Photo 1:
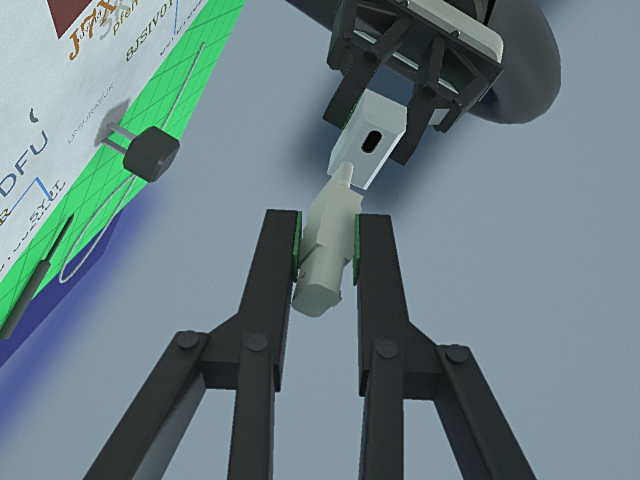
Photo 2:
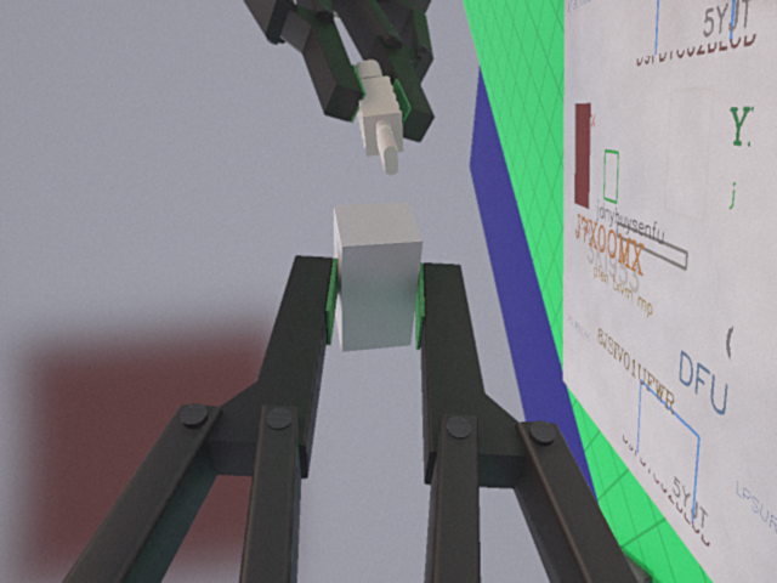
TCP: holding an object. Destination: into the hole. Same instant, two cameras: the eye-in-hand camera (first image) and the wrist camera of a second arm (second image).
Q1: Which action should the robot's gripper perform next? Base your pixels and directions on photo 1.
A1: Turn the object 7° counterclockwise, as seen from its rear end. Move the object 0.9 cm right and 0.7 cm away from the camera. Then push it straight in.

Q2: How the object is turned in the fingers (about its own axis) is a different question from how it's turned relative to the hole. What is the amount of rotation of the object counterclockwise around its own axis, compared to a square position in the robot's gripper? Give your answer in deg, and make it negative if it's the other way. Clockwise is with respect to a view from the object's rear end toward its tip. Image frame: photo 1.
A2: -28
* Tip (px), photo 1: (342, 171)
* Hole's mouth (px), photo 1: (371, 141)
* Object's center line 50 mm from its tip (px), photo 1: (318, 280)
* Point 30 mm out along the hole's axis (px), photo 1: (365, 191)
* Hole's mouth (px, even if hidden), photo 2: (370, 230)
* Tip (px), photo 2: (391, 161)
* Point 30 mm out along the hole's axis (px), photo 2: (355, 171)
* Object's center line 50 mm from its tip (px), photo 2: (370, 88)
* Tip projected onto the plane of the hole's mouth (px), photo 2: (411, 217)
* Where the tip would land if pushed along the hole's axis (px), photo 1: (351, 124)
